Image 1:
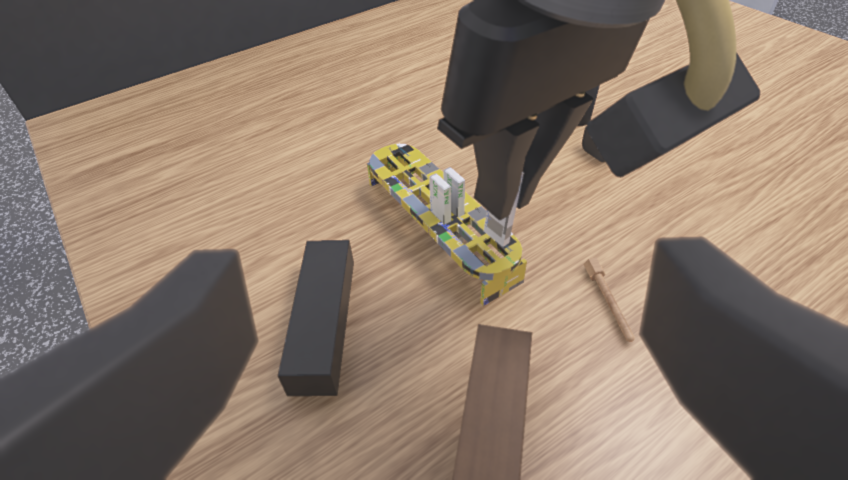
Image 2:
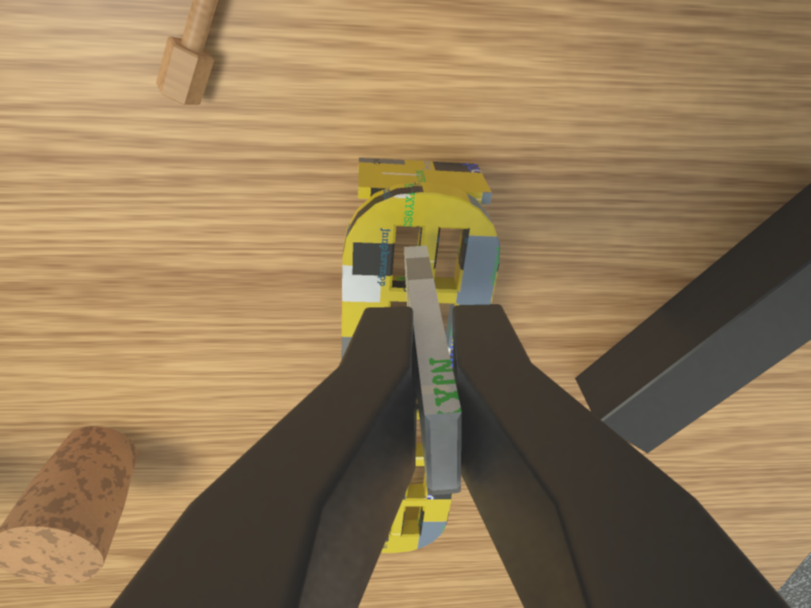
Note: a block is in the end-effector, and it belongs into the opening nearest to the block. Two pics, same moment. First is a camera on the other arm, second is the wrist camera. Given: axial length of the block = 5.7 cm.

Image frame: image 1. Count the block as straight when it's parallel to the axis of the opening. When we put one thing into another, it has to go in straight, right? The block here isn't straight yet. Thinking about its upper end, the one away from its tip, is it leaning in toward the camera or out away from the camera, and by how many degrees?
In toward the camera, 2 degrees.
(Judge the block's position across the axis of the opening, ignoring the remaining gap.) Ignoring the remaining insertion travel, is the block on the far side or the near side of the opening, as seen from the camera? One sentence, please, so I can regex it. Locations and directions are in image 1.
It is on the near side.
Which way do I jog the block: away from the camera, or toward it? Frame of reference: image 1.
away
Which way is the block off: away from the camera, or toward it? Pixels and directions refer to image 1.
toward
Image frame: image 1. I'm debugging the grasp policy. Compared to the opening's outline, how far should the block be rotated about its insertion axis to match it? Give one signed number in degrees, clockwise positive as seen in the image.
7°
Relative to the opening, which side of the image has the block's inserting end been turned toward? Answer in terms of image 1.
Left
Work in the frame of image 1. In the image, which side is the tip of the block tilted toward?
Left
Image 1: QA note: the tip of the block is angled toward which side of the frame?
Left
